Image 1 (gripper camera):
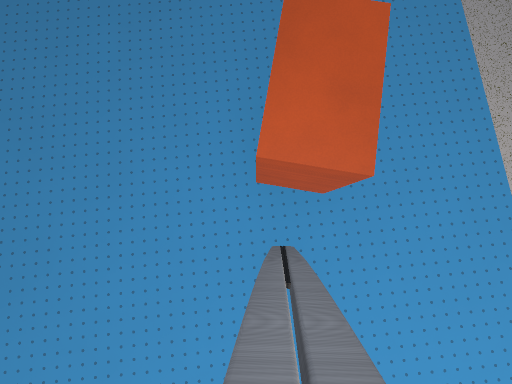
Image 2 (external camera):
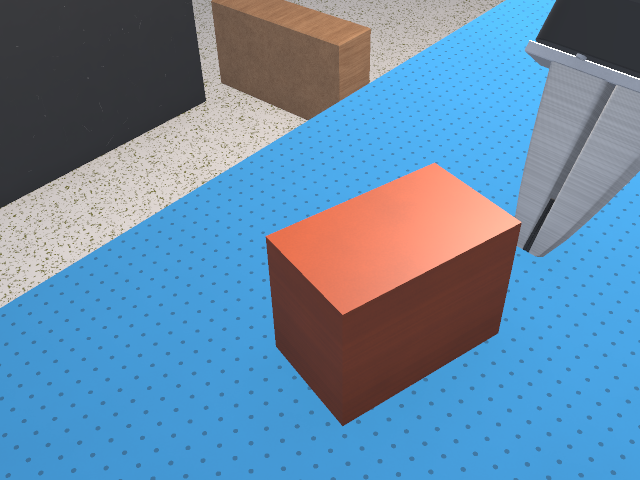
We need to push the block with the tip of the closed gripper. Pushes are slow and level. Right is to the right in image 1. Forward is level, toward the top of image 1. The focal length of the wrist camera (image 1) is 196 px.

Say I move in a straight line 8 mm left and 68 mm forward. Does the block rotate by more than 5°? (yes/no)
yes

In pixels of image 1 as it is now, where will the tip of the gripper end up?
(270, 153)
